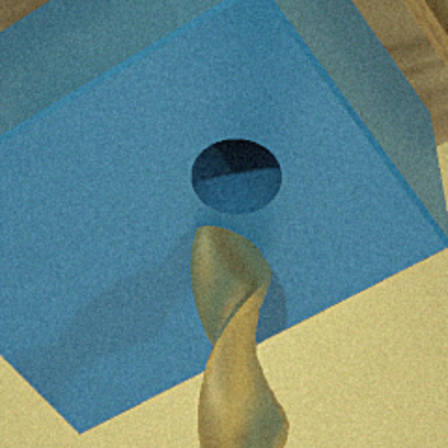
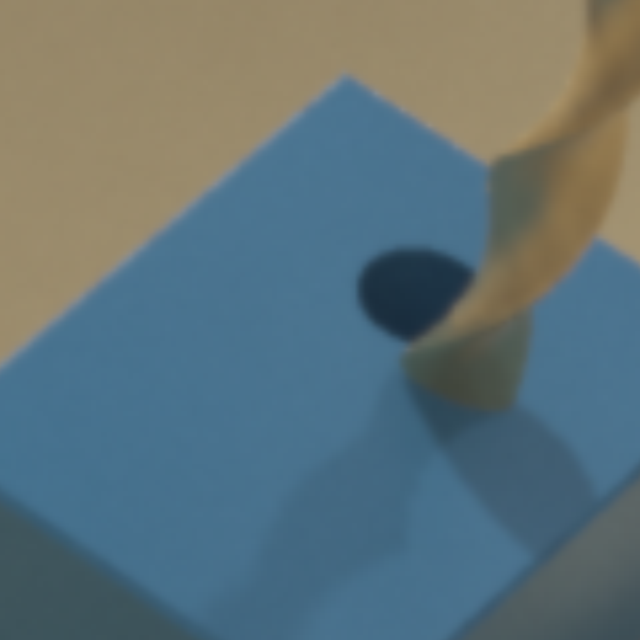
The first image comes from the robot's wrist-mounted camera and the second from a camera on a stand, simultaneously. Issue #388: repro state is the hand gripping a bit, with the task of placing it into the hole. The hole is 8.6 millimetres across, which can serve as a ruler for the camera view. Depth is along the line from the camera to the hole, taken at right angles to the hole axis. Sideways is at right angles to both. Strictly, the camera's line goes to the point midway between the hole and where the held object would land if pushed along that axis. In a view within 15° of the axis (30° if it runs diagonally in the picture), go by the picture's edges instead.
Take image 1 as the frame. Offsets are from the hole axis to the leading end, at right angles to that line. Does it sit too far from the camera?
Yes.
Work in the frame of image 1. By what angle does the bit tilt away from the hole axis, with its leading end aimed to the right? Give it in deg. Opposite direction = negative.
-4
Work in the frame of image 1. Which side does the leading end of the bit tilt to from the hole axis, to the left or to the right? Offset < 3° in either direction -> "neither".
left
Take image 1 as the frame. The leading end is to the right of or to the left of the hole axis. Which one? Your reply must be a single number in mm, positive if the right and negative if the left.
0
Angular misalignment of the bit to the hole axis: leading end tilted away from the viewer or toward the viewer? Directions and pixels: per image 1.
toward
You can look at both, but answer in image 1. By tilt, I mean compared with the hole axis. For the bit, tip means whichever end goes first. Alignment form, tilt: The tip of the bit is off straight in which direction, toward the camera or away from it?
The tip is off straight by 4° toward the camera.
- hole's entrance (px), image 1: (236, 177)
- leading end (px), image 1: (229, 246)
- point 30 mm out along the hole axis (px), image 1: (230, 391)
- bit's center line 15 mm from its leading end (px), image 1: (238, 355)
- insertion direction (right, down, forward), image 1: [0.01, -0.58, 0.81]
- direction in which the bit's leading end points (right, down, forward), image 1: [-0.06, -0.64, 0.77]
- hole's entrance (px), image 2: (423, 297)
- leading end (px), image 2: (456, 381)
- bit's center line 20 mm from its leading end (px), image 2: (551, 182)
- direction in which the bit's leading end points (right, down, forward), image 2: [-0.10, 0.59, 0.80]
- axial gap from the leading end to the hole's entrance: 1 mm
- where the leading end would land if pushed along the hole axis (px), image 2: (454, 386)
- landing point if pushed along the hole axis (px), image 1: (229, 242)
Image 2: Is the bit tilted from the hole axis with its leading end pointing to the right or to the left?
left
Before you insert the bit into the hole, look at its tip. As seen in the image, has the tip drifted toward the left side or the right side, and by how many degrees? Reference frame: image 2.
The left side, 6 degrees
